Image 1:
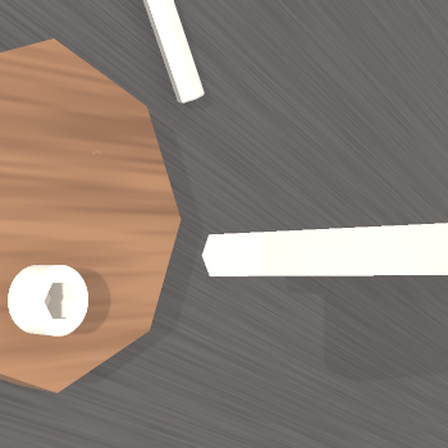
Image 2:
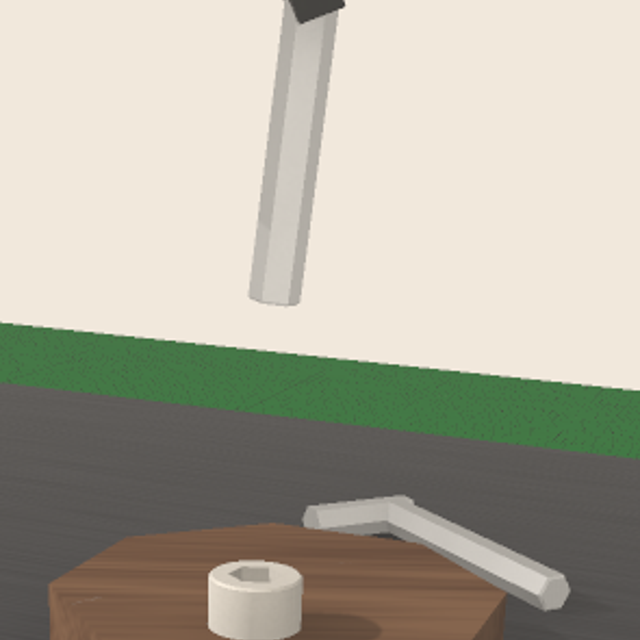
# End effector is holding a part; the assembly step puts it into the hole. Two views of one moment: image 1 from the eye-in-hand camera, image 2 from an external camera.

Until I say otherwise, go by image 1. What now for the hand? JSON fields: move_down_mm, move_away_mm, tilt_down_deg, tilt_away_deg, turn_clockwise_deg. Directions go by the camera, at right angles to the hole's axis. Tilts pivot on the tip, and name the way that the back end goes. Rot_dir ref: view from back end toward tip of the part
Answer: {"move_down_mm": 8.7, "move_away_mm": -1.2, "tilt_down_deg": 1, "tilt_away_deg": -5, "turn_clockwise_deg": 0}
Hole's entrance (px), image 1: (61, 300)
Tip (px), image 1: (214, 255)
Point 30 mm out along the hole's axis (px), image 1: (166, 306)
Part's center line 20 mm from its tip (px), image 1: (323, 252)
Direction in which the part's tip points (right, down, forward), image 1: [-0.77, 0.03, 0.63]
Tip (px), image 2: (273, 302)
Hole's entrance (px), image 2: (255, 574)
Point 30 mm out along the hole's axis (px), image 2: (262, 378)
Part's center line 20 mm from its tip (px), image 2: (291, 165)
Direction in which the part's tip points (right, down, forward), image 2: [-0.14, 0.95, 0.28]
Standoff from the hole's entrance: 39.8 mm
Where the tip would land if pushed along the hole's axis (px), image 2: (265, 557)
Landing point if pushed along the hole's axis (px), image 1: (67, 257)
